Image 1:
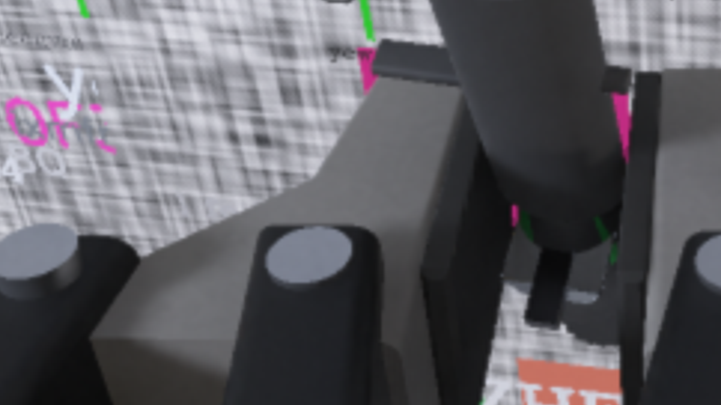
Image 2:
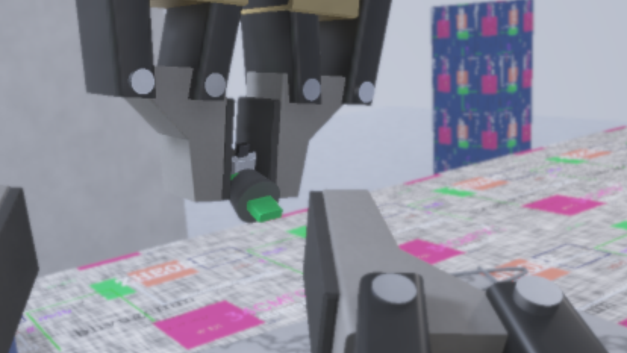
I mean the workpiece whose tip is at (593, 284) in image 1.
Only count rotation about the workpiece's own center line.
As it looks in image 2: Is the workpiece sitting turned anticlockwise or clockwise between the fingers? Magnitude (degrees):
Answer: 10 degrees anticlockwise

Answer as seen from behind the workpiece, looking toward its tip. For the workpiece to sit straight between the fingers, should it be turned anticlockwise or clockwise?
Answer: anticlockwise

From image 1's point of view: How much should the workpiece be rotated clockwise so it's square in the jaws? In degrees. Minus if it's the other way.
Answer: -10

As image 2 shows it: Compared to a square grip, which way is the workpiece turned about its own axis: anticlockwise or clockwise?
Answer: anticlockwise

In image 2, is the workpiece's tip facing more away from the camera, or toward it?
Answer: toward
